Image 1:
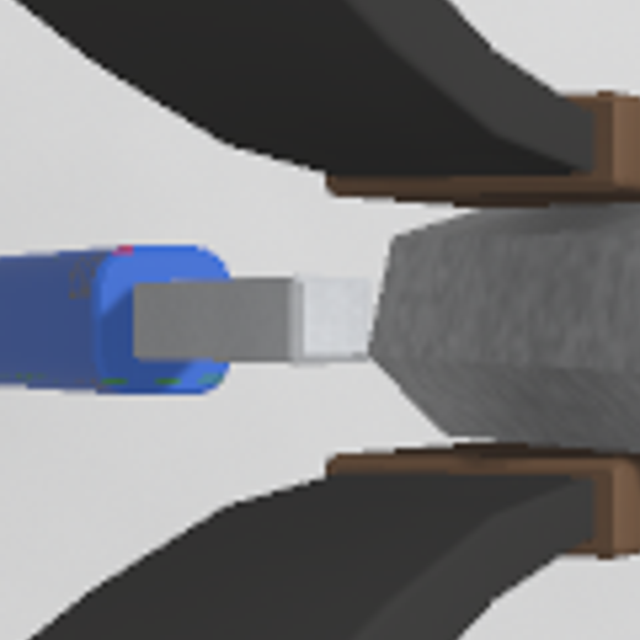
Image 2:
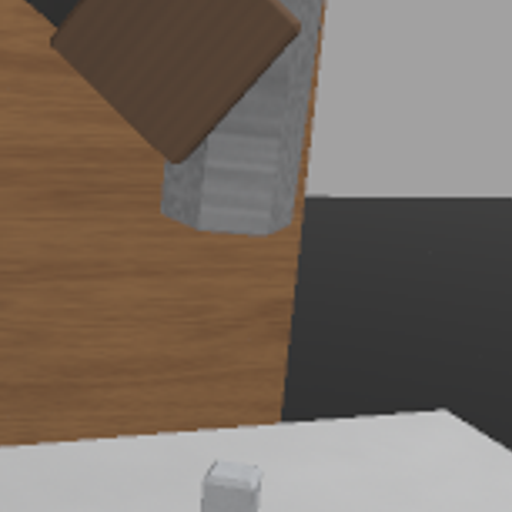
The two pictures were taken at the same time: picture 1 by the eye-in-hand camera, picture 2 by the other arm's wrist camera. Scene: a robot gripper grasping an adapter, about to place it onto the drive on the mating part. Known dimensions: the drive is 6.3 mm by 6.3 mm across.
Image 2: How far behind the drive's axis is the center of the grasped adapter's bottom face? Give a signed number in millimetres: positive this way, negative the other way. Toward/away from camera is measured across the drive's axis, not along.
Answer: 0.5
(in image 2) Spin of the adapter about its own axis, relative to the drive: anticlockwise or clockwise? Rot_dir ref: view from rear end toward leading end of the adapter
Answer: anticlockwise
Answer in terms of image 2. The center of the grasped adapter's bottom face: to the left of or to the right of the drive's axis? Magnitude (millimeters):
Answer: left, 3.4 mm
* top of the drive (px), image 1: (335, 320)
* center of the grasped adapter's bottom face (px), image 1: (466, 319)
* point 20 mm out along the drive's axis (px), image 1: (450, 319)
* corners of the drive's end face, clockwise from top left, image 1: (302, 283), (369, 283), (369, 356), (302, 356)
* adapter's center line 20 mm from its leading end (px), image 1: (629, 325)
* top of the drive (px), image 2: (233, 470)
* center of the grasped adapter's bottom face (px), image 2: (226, 220)
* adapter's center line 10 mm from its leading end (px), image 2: (236, 128)
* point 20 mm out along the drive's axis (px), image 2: (248, 310)
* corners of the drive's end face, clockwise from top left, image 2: (216, 458), (258, 465), (251, 482), (208, 475)
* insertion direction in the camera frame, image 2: [-0.08, 0.92, 0.38]
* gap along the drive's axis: 29.9 mm
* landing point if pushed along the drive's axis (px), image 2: (205, 466)
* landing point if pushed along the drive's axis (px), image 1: (291, 320)
